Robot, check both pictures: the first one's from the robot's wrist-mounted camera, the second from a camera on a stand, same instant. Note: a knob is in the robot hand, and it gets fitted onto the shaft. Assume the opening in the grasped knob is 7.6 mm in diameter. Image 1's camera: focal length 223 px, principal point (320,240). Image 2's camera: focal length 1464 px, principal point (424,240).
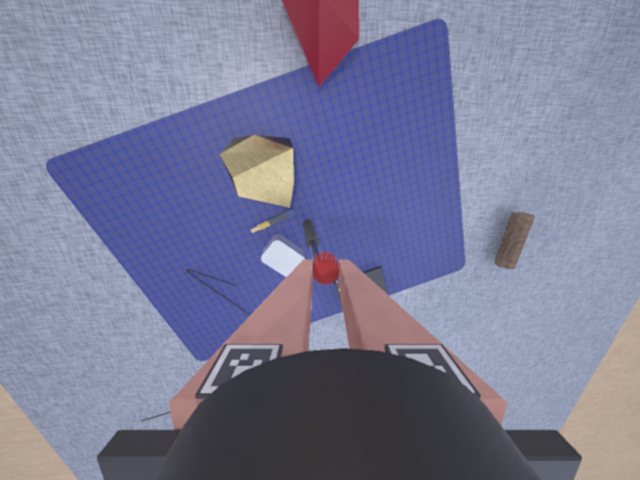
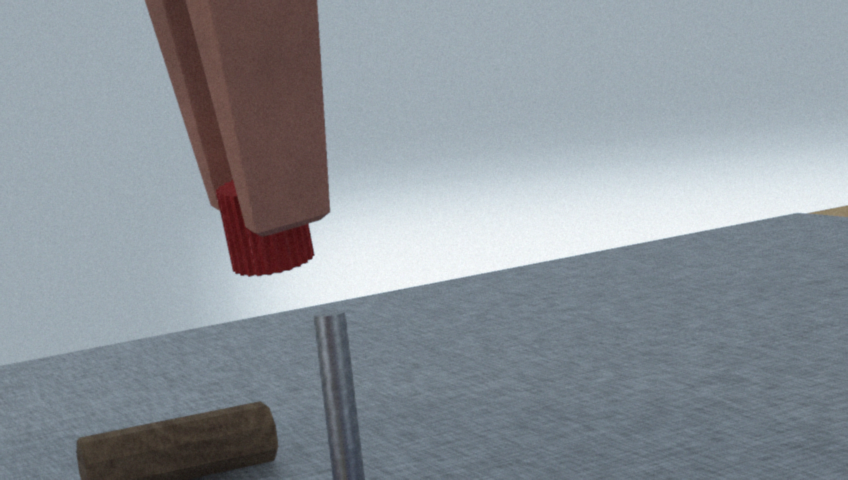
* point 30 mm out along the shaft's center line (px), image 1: (323,287)
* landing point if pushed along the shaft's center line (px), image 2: (280,319)
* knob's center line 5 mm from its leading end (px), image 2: (269,240)
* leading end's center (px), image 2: (273,261)
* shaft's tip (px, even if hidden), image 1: (318,267)
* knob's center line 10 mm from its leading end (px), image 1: (325,267)
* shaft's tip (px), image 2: (329,312)
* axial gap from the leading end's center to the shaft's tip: 13.1 mm
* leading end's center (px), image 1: (325,262)
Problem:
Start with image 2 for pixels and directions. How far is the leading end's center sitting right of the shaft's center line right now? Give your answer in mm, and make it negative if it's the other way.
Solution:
-11.0
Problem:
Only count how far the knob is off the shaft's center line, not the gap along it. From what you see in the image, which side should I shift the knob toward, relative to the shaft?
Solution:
The right
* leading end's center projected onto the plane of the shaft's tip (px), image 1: (322,255)
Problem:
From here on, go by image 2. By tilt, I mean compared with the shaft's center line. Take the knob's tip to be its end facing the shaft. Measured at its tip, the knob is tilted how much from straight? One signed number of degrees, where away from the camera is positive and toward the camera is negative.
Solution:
+9°
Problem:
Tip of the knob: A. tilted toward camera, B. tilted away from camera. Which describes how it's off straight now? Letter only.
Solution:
B
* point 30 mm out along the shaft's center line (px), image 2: (313,181)
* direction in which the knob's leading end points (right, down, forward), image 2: [0.16, 0.94, 0.30]
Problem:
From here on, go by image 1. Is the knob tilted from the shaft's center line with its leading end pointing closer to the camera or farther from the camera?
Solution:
farther
